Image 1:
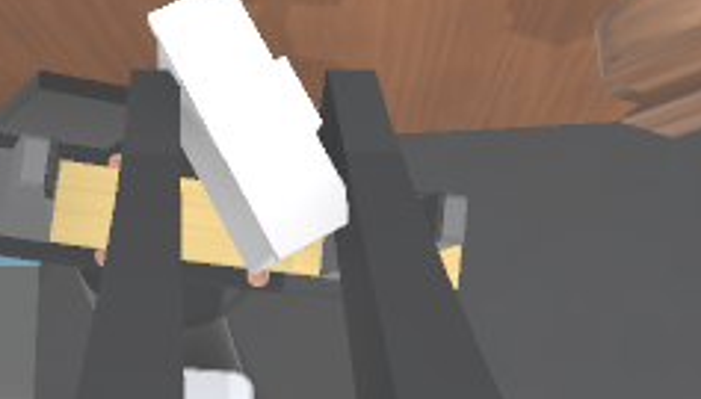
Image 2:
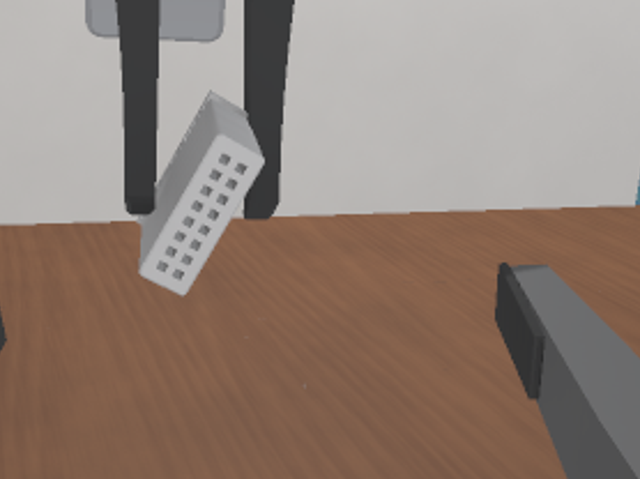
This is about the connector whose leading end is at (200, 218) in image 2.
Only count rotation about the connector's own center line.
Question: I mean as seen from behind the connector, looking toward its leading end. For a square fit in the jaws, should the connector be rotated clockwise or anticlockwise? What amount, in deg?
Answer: Clockwise, 27 degrees
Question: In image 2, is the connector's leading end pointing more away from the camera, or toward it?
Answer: Toward
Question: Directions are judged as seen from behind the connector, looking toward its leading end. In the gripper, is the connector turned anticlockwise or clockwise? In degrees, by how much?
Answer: Anticlockwise, 27 degrees
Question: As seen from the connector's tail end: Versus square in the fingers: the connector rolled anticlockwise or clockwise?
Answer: Anticlockwise
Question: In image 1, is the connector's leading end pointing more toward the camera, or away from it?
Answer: Away
